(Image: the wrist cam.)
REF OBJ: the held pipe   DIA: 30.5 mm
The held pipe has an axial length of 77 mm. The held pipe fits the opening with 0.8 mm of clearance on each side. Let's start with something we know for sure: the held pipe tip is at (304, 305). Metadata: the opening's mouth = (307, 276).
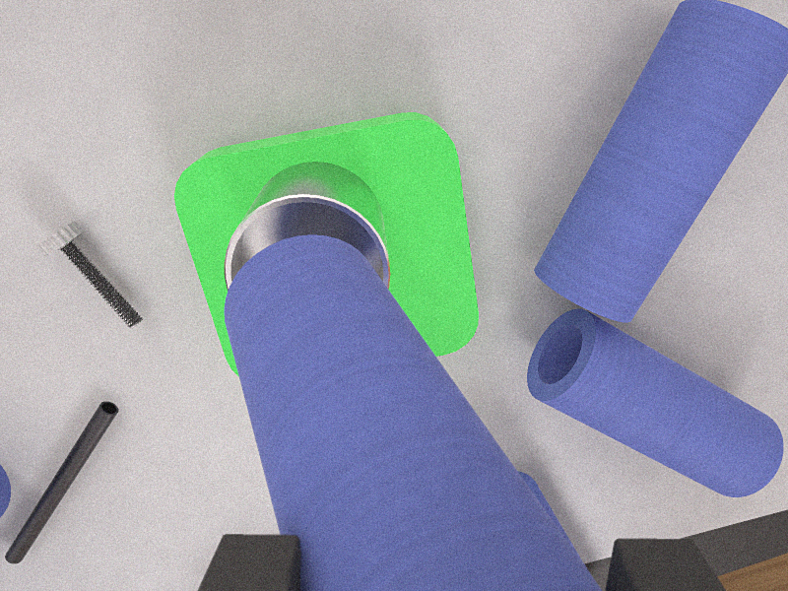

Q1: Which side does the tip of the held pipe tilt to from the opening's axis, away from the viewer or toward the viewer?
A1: toward
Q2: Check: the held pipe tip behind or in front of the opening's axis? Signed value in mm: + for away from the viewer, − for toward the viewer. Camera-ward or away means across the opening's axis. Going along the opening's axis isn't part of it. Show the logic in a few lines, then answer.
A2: Tip at (304, 305), opening at (307, 276)
Gap along the axis ≈ 11.1 mm
Pushed straight in, it lands at (308, 284)
Its miss has a component of 7.4 px away from the viewer
Scale that way ≈ 4.37 px/mm
Offset = 7.4 / 4.37 = 1.7 mm
=> 1.7
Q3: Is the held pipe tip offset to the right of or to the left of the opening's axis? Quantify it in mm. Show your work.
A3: Tip at (304, 305), opening at (307, 276)
Gap along the axis ≈ 11.1 mm
Pushed straight in, it lands at (308, 284)
Its miss has a component of 2.4 px to the right
Scale that way ≈ 4.77 px/mm
Offset = 2.4 / 4.77 = 0.5 mm
=> 0.5 mm right
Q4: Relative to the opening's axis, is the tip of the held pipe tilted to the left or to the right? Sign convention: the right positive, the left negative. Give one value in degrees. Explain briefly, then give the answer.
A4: Tip at (304, 305)
50 mm back along its center line: (399, 507)
If it were straight, that would be at (269, 479)
The difference has a component of 136.9 px to the right
At about 8.02 px/mm, that's 136.9 / 8.02 = 17.1 mm
Its tail end leans asin(17.1 / 50) = 20° that way, so its tip points to the left
=> -20
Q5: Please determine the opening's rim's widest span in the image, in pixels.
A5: 153
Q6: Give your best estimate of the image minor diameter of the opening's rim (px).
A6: 140
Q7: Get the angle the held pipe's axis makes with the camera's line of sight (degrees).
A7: 35
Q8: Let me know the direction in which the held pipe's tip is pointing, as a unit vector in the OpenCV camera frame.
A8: [-0.36, -0.51, 0.78]
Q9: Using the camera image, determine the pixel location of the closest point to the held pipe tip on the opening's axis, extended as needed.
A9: (303, 297)
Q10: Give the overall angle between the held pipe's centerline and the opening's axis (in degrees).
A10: 20
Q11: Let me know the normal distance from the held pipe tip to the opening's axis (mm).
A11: 1.8
